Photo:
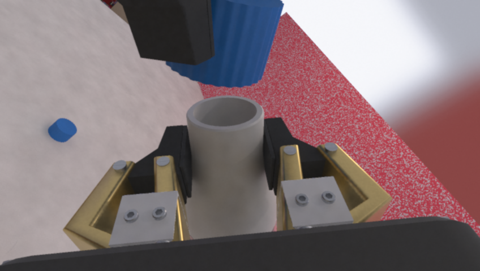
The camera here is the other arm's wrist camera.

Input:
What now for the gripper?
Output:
Swing the gripped cap's rear end 13.4 degrees left and 6.0 degrees farther from the camera, pivoting on its leading end. Shift the gripped cap 2.9 mm right and 3.0 mm farther from the camera. Then guide it straight on.
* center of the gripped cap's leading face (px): (214, 62)
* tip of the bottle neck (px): (225, 110)
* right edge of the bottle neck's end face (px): (262, 108)
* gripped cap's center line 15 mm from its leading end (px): (222, 18)
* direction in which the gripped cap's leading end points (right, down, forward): [-0.22, 0.77, 0.59]
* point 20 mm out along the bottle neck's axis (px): (222, 60)
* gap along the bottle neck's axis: 20.2 mm
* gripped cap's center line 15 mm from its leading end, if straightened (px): (211, 16)
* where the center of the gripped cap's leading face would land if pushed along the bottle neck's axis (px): (218, 114)
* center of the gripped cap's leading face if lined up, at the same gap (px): (222, 60)
